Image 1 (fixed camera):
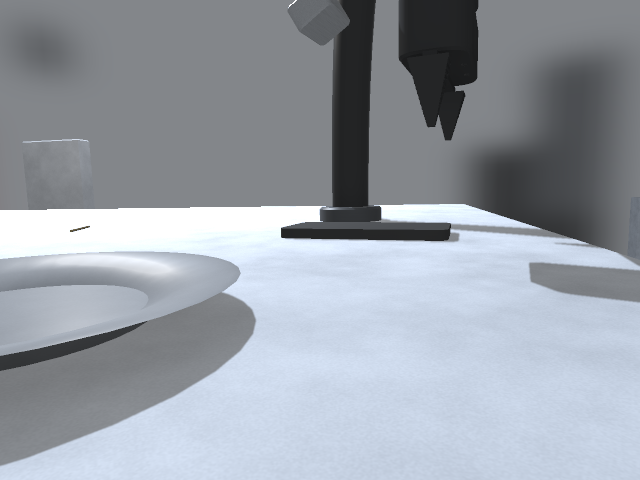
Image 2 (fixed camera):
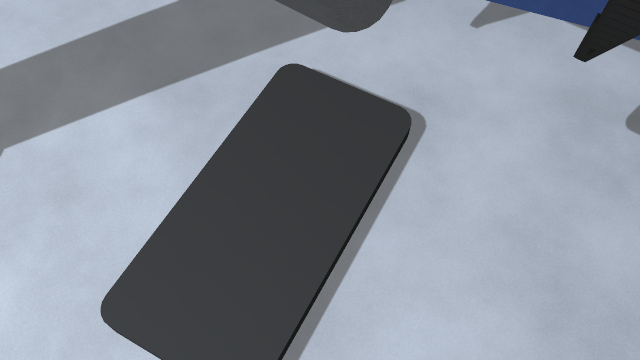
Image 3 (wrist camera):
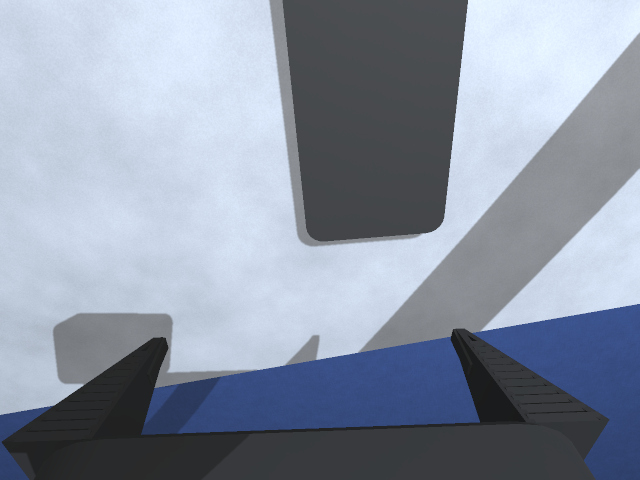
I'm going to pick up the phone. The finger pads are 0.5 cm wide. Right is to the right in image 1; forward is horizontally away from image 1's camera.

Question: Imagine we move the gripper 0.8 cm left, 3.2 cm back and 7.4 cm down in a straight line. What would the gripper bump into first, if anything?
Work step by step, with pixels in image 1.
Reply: Path of the gripper's tip: (440, 134) to (440, 225)
Height above the table: 9.1 cm to 1.7 cm
Nothing is in the way.
Answer: Nothing
